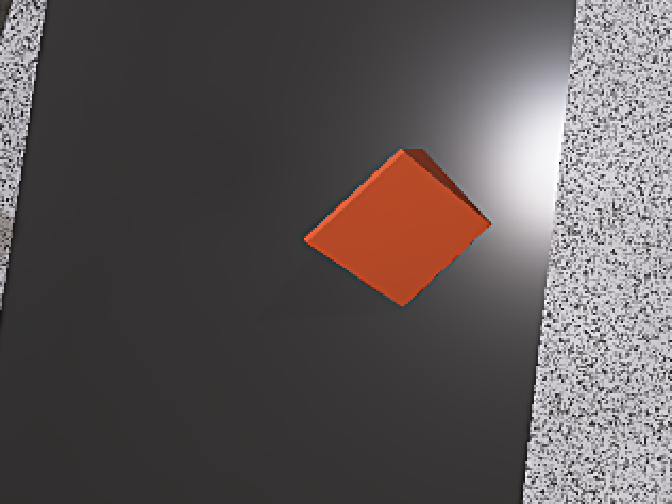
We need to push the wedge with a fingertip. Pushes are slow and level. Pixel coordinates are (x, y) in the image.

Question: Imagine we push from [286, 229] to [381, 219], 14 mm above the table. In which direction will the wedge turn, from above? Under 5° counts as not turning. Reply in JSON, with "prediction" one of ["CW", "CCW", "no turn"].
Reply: {"prediction": "CCW"}
